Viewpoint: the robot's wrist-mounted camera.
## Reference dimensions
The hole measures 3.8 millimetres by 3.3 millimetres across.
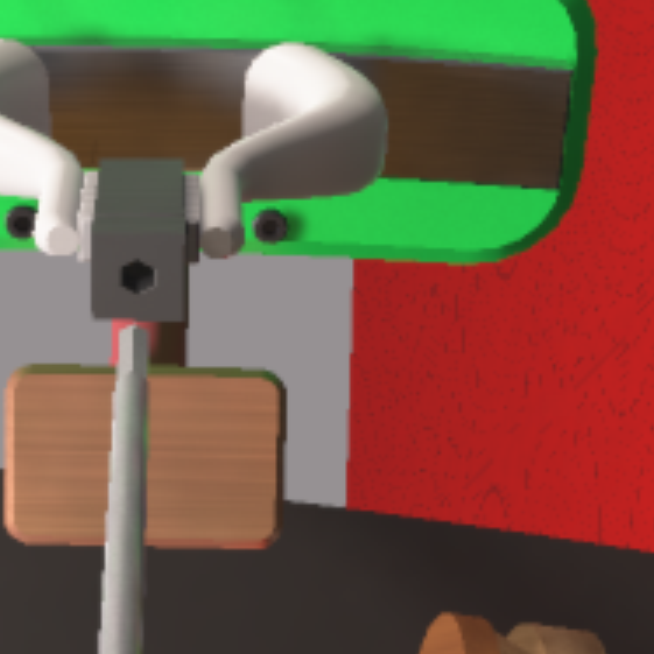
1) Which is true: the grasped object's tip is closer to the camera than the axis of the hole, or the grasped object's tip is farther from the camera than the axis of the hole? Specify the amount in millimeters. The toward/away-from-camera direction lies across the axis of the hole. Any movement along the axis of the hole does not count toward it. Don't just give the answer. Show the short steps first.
Leading end at (134, 337), hole at (137, 277)
Gap along the axis ≈ 9.5 mm
Pushed straight in, it lands at (136, 298)
Its miss has a component of 21.1 px farther from the camera
Scale that way ≈ 8.86 px/mm
Offset = 21.1 / 8.86 = 2.4 mm
Answer: Farther, 2.4 mm
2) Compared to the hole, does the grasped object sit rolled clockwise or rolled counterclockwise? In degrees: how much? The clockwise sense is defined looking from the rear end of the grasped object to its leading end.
Hard to tell from this view: probably between 17° clockwise and 12° counterclockwise. I'd look again from closer, or from another side.
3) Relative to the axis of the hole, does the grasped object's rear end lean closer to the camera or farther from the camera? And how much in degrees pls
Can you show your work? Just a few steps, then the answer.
If it were straight, the grasped object would be seen about 25° from end-on
It's seen about 28° from end-on
Its rear end leans 28 - 25 = 3° farther from the camera, so its leading end points closer to the camera
Answer: Farther, 3°
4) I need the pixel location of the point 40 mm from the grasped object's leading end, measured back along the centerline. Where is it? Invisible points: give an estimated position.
(124, 579)
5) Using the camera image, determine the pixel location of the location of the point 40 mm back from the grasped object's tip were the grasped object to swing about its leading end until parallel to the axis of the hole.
(121, 556)
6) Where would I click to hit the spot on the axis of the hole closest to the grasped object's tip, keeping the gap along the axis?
(135, 315)
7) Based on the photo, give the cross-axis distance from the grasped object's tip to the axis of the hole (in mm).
2.4 mm
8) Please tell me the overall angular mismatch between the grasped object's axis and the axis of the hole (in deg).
3°
